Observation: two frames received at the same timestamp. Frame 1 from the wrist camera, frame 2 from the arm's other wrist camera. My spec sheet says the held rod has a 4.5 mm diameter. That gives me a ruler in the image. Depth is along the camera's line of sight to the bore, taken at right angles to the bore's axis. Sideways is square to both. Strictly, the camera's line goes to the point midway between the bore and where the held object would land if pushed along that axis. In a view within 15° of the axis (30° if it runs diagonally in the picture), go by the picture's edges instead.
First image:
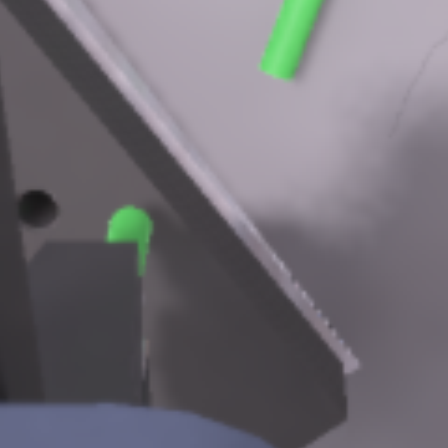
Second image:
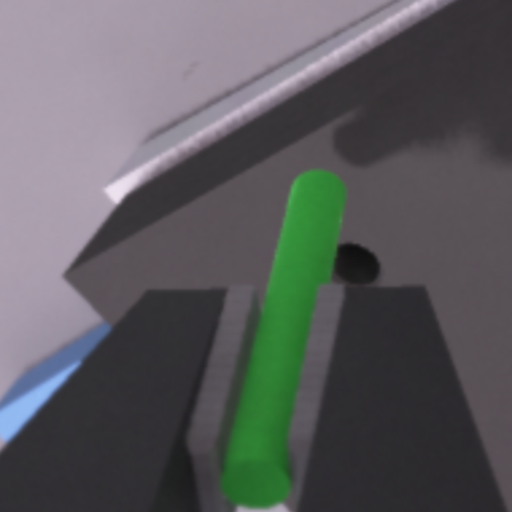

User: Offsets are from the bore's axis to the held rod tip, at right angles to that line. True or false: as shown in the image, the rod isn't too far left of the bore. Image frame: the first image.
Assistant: True

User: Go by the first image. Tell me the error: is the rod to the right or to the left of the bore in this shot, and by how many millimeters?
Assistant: To the right, 10.4 millimeters

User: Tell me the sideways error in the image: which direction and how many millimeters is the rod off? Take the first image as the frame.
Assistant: Right, 10.4 mm

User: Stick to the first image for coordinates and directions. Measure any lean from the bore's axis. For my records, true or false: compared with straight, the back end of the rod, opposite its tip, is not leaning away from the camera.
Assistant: False

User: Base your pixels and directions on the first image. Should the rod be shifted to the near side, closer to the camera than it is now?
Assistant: No

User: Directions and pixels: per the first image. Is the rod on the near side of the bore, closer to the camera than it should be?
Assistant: Yes
